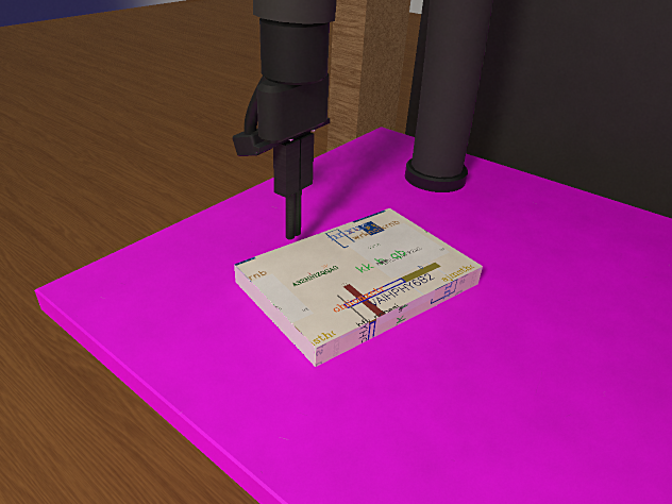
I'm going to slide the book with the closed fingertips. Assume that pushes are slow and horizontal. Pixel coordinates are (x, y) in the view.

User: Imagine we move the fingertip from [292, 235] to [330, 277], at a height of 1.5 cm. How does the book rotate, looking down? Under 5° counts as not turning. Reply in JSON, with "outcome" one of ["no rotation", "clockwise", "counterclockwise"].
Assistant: {"outcome": "counterclockwise"}
